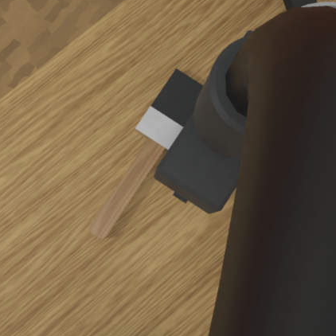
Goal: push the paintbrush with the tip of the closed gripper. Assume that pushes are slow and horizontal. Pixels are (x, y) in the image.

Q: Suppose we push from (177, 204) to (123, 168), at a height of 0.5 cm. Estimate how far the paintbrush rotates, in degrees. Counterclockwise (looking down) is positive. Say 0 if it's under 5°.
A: -18
